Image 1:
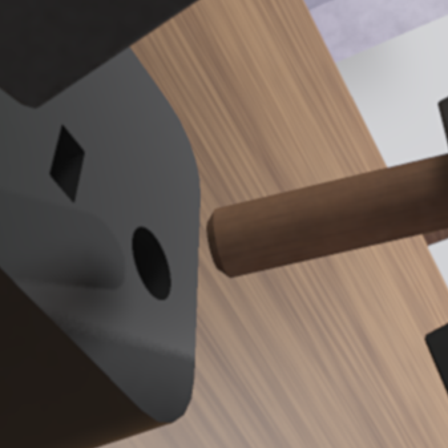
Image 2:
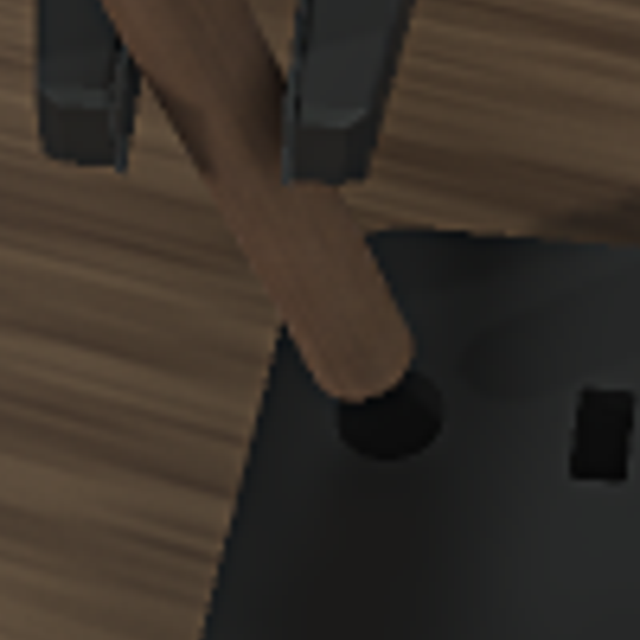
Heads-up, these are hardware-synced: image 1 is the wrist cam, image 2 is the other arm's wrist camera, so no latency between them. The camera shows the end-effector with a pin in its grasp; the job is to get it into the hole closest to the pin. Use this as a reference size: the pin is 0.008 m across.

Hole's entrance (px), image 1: (152, 262)
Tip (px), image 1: (213, 245)
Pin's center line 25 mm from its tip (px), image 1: (431, 194)
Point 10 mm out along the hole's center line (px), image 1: (229, 233)
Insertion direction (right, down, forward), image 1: [-0.89, 0.39, 0.24]
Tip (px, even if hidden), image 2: (367, 363)
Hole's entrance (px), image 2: (390, 412)
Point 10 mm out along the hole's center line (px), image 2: (379, 342)
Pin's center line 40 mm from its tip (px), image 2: (183, 16)
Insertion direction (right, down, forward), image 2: [0.04, 0.63, 0.78]
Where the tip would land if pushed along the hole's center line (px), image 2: (375, 414)
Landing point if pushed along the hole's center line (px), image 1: (157, 266)
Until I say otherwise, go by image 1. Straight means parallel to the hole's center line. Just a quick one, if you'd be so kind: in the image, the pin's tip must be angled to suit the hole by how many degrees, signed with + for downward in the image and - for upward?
+8°
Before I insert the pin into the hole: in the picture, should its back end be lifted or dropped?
Lifted
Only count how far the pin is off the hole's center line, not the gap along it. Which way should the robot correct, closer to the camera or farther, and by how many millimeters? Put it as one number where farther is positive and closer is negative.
-1 mm
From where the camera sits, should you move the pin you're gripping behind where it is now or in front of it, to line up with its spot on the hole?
In front
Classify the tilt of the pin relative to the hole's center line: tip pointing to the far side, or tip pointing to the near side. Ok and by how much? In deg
Near side, 8 degrees
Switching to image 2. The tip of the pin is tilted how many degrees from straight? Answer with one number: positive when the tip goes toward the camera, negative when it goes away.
+2°
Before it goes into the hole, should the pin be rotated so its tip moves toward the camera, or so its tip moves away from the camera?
It should be rotated so its tip moves away from the camera.
